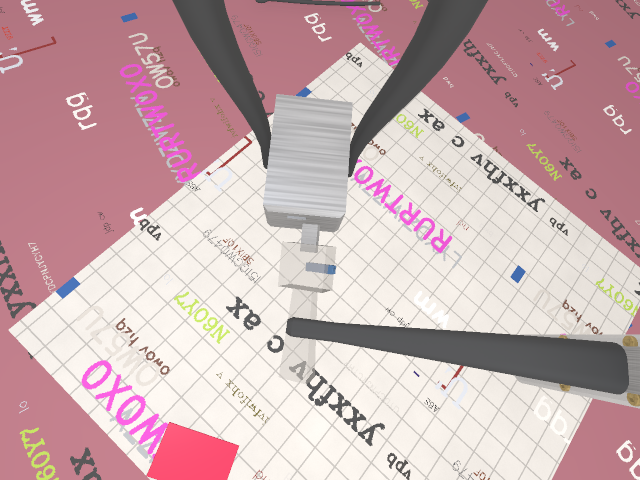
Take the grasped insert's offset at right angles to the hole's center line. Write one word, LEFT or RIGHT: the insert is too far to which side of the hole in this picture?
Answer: RIGHT
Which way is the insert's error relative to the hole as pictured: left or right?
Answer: Right
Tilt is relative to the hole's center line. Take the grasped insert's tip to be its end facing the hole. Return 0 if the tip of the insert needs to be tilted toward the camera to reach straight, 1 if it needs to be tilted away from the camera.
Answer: 1
